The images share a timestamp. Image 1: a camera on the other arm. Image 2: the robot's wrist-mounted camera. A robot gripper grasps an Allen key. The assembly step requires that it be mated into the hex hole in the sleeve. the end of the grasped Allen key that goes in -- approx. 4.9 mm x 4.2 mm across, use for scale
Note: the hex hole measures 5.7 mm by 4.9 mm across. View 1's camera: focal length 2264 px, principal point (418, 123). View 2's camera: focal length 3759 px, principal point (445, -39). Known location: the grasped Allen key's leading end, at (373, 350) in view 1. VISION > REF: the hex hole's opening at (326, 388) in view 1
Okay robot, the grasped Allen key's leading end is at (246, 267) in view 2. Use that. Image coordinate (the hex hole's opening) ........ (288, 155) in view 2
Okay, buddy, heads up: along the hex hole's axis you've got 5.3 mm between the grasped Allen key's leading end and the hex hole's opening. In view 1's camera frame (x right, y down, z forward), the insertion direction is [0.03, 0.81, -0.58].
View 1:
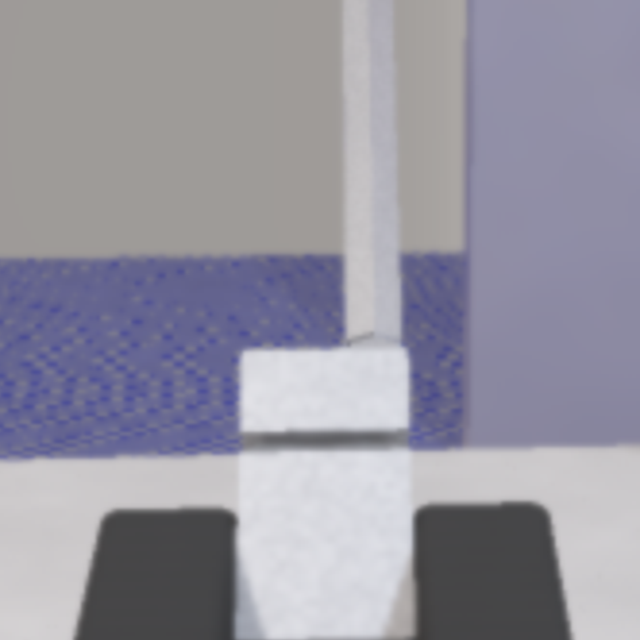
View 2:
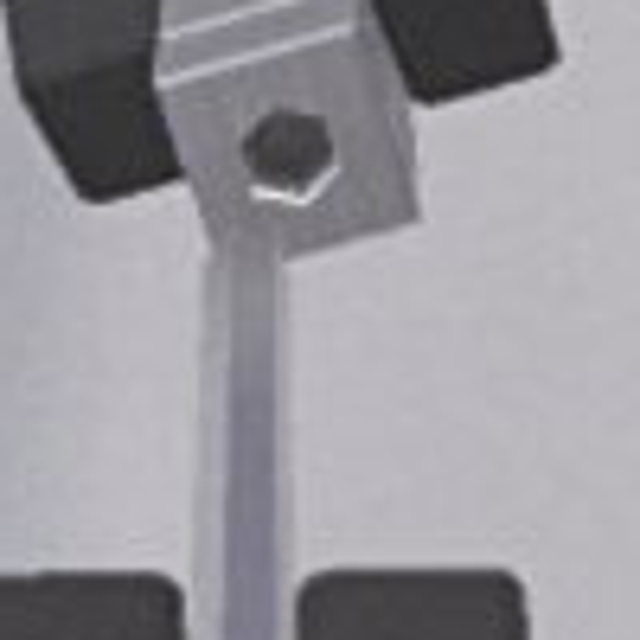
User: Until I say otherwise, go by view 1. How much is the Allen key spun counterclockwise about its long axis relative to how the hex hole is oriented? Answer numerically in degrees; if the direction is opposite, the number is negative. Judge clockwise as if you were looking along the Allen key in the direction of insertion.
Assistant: 2

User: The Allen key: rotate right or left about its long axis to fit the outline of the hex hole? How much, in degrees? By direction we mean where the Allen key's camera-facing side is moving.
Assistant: left, 2 deg

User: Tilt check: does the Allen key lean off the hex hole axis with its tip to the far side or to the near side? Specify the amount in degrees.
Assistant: near side, 1 deg

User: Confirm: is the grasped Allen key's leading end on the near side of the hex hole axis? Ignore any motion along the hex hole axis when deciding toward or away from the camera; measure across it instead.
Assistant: no

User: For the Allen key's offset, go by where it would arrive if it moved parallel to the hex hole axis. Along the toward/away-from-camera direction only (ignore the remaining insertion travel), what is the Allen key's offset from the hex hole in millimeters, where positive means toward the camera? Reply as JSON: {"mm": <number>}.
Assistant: {"mm": -4}
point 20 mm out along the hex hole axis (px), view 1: (326, 166)
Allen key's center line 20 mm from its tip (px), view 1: (369, 141)
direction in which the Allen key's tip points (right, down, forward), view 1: [0.03, 0.80, -0.60]
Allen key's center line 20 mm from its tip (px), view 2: (244, 426)
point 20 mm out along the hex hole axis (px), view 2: (287, 293)
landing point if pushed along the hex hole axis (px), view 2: (248, 232)
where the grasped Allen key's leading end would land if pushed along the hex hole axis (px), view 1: (374, 412)

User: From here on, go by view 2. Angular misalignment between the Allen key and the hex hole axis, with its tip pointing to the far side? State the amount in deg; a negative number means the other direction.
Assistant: -1
